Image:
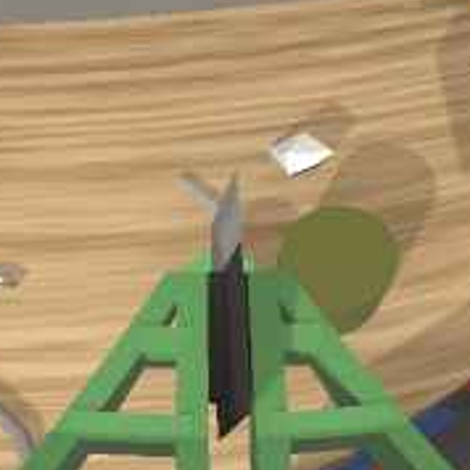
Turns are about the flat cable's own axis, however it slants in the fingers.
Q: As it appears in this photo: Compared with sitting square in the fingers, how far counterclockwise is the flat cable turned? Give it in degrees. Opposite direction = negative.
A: -9

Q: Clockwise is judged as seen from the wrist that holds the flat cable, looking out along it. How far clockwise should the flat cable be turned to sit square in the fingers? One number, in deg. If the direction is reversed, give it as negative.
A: -9

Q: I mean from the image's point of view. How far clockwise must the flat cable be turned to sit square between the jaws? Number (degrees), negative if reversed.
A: -9

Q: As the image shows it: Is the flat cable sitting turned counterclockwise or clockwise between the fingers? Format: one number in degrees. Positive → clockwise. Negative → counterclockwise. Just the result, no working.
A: +9
